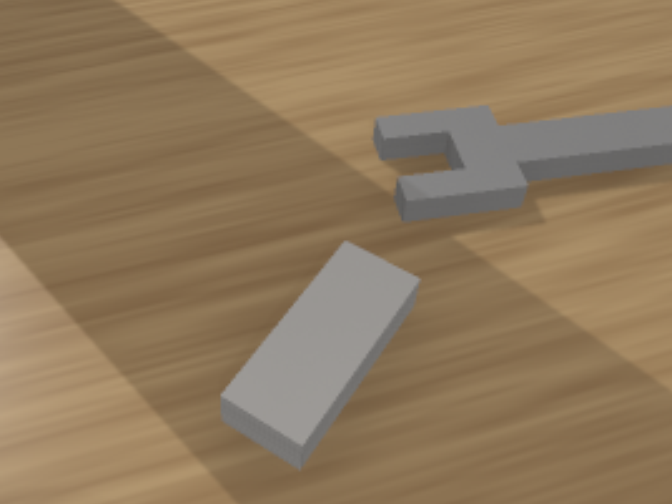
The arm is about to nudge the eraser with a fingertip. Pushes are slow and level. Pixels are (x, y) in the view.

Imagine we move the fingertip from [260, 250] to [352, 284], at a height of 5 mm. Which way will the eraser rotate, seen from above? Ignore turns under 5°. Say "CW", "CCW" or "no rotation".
CW
